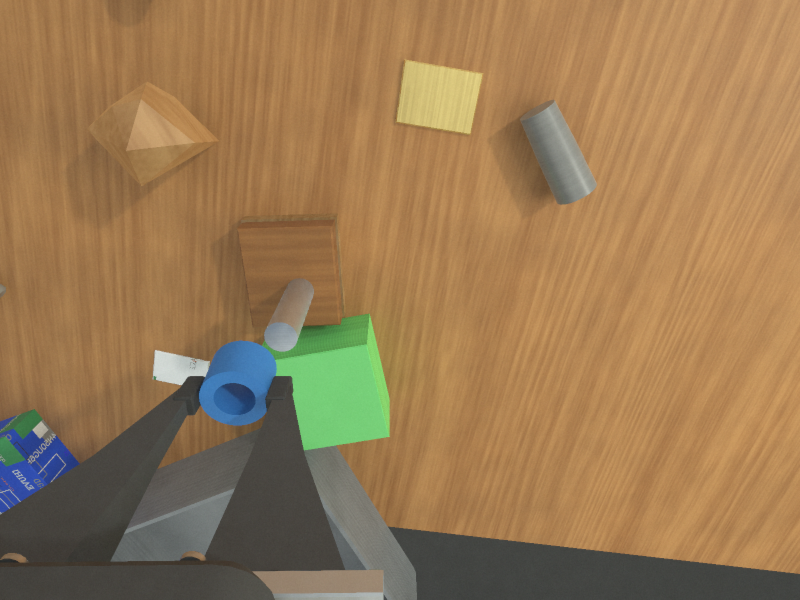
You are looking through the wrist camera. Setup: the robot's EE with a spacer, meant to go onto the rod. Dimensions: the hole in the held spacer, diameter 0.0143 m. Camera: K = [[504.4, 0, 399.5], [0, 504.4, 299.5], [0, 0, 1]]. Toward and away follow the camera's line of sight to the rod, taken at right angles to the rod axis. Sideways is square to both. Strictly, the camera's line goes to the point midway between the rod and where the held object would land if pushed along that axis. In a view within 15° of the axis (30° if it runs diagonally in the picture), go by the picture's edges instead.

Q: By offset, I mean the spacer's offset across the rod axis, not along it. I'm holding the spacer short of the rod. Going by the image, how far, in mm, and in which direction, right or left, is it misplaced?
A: 8 mm, left

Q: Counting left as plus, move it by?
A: -8 mm

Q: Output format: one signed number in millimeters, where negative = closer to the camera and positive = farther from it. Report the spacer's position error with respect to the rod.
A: 8

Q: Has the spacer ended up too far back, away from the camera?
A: Yes

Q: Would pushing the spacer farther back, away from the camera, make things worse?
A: Yes

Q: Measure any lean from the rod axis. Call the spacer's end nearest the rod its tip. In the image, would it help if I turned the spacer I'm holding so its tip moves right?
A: Yes

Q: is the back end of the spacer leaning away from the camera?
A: yes
